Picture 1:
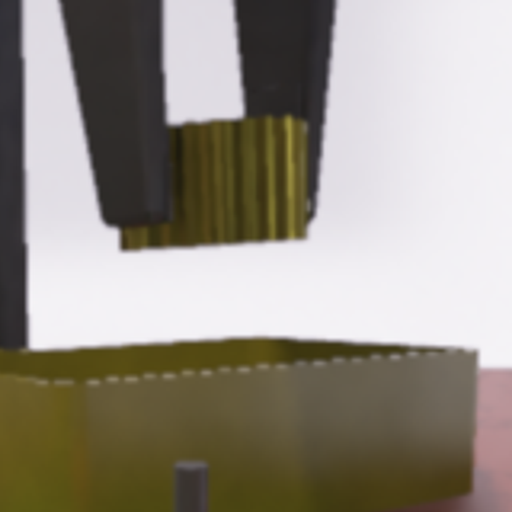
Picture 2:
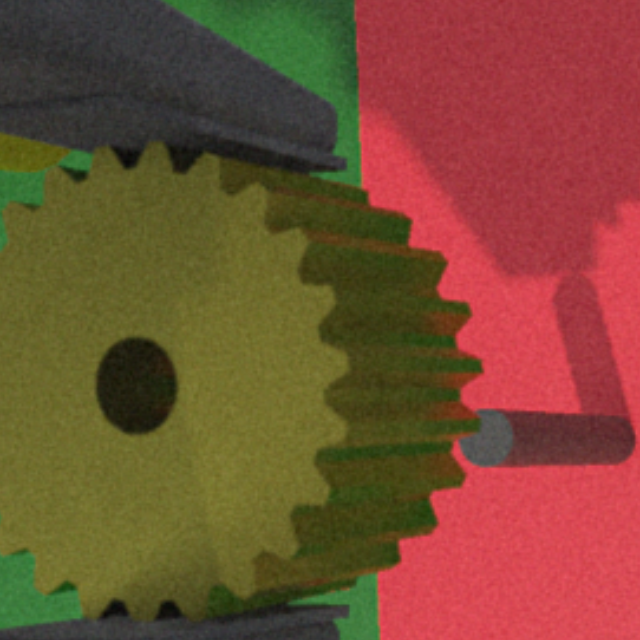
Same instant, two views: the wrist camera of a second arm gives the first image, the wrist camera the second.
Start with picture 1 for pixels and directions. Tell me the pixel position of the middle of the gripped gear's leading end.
(212,246)

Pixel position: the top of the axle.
(190,465)

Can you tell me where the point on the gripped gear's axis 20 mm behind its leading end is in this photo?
(208,137)

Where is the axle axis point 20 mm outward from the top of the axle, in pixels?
(190,364)

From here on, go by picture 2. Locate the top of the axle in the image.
(485,437)

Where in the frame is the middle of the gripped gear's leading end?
(295,386)

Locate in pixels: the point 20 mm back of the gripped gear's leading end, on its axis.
(146,386)

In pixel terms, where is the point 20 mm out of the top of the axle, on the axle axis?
(398,436)

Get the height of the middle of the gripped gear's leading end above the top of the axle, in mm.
42 mm

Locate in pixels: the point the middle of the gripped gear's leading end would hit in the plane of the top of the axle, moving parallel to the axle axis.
(502,401)

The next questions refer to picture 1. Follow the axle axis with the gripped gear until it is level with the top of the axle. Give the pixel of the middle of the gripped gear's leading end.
(212,463)

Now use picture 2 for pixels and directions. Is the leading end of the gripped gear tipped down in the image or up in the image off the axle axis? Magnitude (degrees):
Up, 2°

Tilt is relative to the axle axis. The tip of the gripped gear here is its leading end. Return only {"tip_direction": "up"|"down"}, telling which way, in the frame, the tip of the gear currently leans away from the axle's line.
{"tip_direction": "up"}

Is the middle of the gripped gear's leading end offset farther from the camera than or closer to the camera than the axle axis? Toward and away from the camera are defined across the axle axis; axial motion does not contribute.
Closer

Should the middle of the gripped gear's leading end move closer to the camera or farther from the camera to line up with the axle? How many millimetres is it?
Farther, 2 mm

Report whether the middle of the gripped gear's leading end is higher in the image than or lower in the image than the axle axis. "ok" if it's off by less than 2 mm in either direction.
Higher

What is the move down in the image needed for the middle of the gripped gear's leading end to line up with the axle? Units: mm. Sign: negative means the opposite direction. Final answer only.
4

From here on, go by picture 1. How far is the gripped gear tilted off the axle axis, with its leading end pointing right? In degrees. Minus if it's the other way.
2
